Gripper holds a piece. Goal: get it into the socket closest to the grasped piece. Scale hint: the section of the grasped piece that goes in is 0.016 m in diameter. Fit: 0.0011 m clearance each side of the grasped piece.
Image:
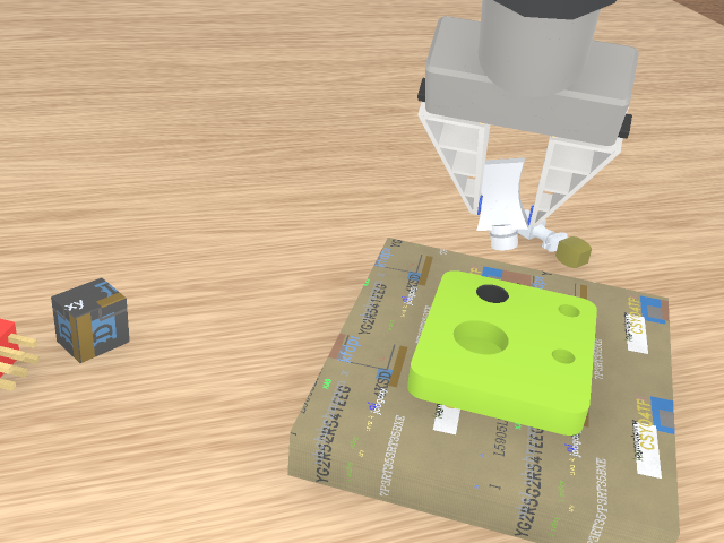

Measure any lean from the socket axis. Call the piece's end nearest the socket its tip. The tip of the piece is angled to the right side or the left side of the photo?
It is angled to the right side.

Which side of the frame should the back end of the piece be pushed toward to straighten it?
Right

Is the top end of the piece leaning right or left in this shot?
Left.

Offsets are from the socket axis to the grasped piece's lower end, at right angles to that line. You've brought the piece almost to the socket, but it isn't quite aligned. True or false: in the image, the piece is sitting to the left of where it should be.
False

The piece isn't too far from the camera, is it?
Yes, it is.

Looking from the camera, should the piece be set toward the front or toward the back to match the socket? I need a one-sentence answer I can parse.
It should be set toward the front.

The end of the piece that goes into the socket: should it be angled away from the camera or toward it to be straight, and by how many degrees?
Away from the camera, 10.5°

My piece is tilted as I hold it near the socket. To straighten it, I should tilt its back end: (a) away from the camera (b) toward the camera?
b
